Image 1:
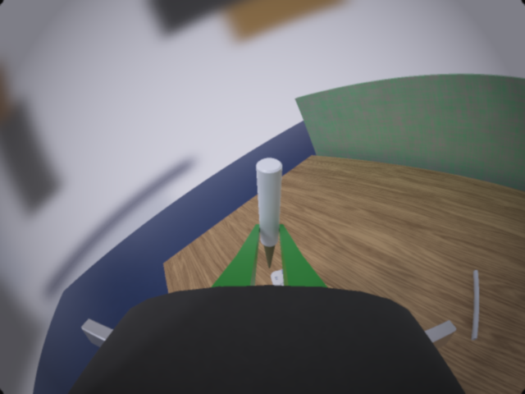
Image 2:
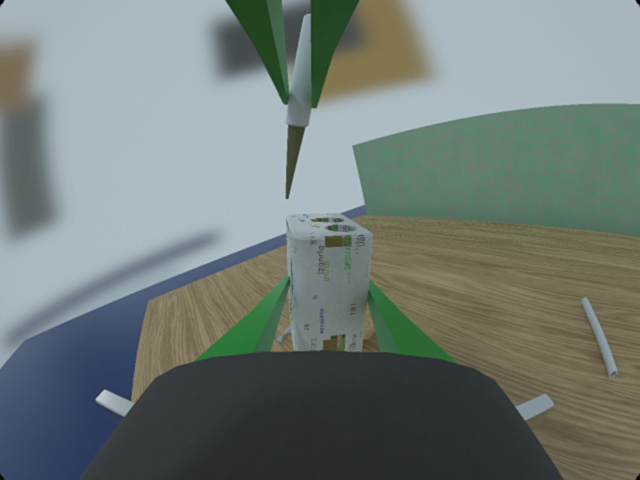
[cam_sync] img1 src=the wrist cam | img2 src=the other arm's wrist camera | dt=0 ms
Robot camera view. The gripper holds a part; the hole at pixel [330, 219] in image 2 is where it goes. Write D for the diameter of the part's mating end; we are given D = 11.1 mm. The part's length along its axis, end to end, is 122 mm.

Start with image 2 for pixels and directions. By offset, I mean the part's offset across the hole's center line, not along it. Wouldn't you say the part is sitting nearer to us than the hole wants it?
No

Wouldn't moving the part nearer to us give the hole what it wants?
Yes

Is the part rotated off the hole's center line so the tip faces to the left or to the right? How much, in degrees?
left, 8°

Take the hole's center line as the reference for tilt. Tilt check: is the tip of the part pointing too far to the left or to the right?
left

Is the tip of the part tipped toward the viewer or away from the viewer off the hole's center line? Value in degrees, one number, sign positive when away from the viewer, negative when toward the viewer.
14

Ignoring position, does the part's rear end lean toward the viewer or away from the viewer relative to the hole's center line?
toward
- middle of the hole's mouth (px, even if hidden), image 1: [300, 283]
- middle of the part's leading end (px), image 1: [269, 267]
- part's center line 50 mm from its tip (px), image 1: [269, 239]
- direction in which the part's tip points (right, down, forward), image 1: [0.03, 0.73, 0.68]
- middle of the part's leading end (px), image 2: [287, 198]
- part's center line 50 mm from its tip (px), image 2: [297, 124]
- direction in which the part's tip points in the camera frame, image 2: [-0.16, 0.86, 0.49]
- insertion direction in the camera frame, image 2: [-0.01, 0.96, 0.27]
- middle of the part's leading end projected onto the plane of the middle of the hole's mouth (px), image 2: [287, 214]
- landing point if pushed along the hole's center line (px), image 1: [271, 274]

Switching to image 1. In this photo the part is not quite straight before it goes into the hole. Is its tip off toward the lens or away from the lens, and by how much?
Away from the lens, 15°

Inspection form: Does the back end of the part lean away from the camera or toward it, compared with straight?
The back end leans 15° toward the camera.
